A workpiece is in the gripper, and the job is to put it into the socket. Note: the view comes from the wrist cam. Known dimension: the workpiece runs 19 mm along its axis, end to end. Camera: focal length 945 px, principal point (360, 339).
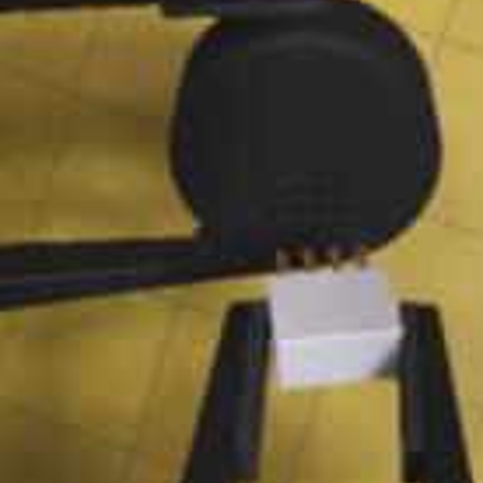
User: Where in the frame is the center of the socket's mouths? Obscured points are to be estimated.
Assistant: (307, 202)
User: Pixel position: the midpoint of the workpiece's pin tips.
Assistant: (320, 262)
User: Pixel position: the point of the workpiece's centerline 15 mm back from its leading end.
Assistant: (335, 339)
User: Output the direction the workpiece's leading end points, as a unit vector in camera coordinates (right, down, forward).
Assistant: [-0.15, -0.68, 0.72]
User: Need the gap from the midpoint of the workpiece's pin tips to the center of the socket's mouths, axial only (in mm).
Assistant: 21.9 mm
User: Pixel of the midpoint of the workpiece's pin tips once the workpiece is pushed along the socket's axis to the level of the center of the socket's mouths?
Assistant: (319, 171)
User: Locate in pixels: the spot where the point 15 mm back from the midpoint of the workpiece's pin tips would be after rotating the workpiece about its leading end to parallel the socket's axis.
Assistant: (322, 339)
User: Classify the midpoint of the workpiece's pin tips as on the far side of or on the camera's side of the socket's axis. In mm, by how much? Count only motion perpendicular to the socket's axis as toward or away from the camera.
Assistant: camera's side, 5.6 mm
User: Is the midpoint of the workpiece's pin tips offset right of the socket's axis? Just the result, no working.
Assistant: yes
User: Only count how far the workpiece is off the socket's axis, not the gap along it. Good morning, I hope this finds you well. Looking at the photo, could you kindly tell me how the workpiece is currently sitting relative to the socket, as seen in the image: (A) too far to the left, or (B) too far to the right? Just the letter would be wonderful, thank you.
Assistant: B
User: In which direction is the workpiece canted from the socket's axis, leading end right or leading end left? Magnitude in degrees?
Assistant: left, 6.0°
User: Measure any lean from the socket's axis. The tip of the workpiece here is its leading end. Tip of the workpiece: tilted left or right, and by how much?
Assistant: Left by 6.0°
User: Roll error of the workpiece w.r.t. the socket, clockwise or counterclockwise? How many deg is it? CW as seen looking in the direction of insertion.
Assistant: 0.0°
